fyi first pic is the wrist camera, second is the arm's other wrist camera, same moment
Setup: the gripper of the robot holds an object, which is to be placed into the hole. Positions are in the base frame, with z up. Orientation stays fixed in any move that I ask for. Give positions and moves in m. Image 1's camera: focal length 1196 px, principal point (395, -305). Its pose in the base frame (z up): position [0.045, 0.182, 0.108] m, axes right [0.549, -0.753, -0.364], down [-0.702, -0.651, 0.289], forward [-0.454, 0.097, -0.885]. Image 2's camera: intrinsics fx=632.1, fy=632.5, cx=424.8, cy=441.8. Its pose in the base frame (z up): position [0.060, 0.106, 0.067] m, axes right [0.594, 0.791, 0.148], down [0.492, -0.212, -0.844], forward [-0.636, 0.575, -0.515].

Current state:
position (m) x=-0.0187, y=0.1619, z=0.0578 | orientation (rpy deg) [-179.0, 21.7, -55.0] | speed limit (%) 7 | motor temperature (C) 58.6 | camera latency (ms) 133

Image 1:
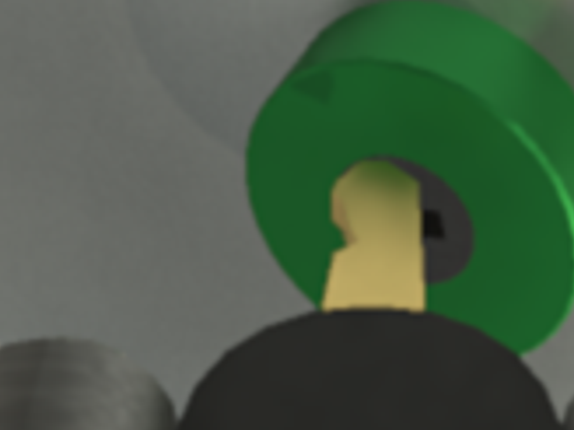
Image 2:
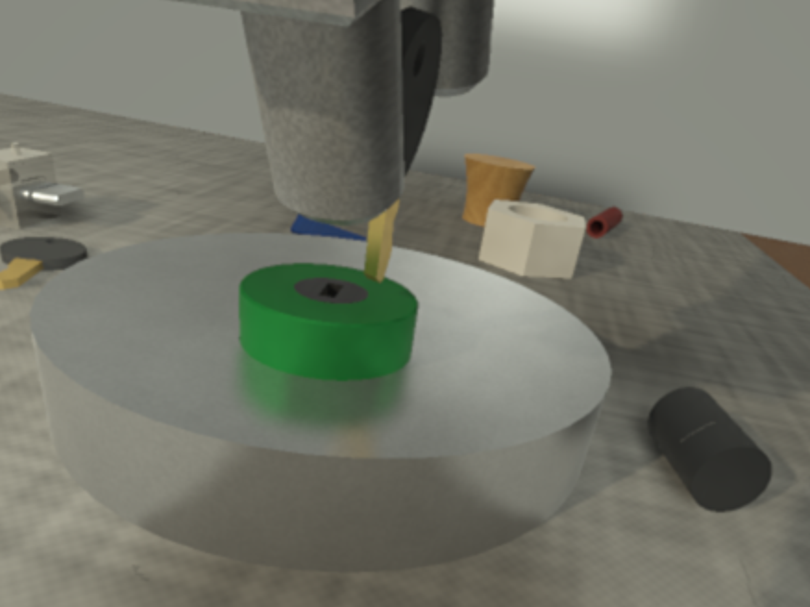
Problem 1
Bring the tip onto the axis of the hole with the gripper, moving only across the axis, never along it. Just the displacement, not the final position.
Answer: x=-0.0054, y=-0.0053, z=0.0000
